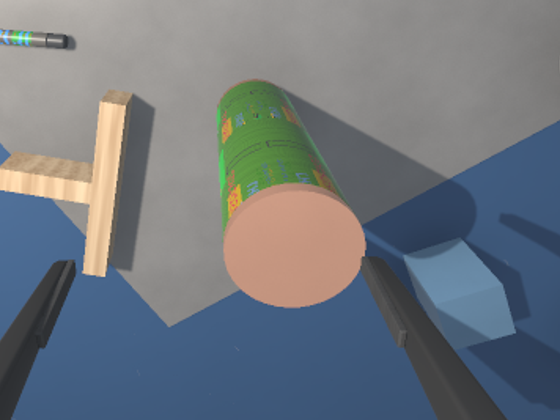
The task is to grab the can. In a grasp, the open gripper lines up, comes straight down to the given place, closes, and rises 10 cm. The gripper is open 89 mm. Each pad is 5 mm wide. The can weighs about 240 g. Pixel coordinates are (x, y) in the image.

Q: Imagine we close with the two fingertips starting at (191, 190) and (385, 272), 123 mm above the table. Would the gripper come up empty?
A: No.
